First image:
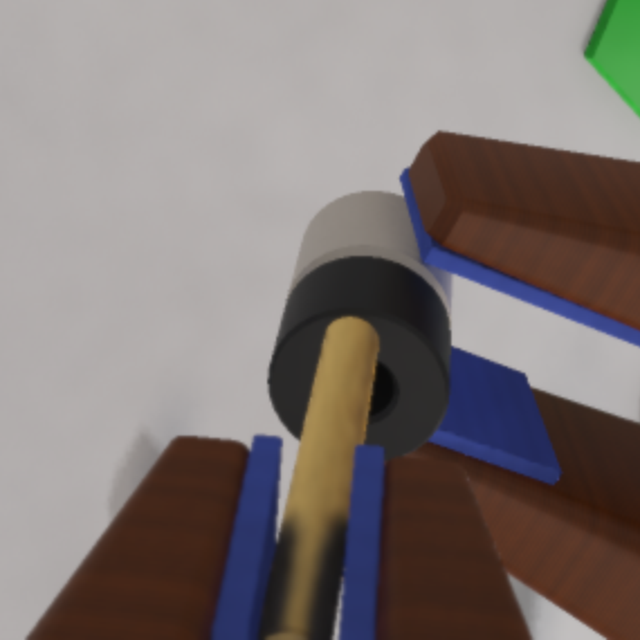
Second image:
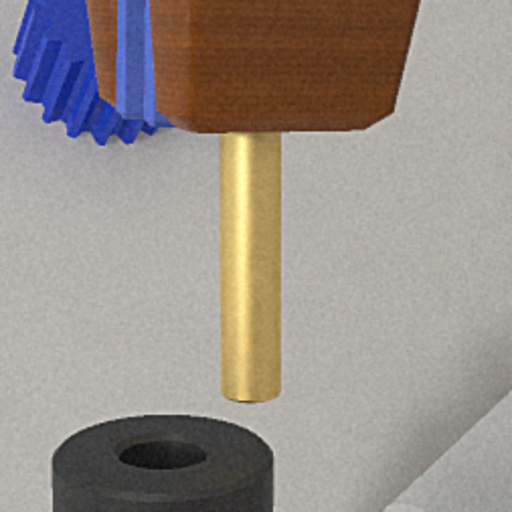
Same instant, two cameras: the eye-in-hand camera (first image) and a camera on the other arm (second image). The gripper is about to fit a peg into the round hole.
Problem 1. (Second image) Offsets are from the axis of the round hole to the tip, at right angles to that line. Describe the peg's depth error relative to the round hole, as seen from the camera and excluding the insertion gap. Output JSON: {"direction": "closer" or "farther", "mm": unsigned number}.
{"direction": "farther", "mm": 3}
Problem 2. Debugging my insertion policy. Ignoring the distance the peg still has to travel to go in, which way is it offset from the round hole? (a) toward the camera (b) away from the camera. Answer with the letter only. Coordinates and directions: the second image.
b
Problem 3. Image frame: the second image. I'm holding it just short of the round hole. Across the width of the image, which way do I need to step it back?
To the left.
